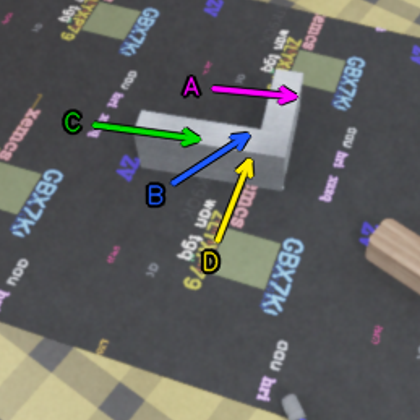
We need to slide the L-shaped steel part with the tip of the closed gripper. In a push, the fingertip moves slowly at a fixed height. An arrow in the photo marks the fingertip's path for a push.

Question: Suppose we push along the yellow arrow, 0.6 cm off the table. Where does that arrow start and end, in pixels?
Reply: From (217, 240) to (249, 161)

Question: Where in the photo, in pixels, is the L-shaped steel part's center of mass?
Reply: (237, 139)

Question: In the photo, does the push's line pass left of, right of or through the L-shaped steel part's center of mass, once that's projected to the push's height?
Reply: Right of it

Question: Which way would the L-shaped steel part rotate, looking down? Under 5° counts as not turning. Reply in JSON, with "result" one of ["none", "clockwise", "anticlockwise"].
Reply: {"result": "anticlockwise"}
